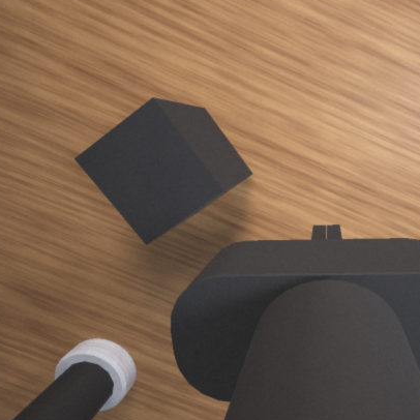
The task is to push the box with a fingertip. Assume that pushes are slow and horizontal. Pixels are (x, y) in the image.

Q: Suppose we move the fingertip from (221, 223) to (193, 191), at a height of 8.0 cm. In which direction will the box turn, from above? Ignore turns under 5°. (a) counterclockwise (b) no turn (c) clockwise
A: a
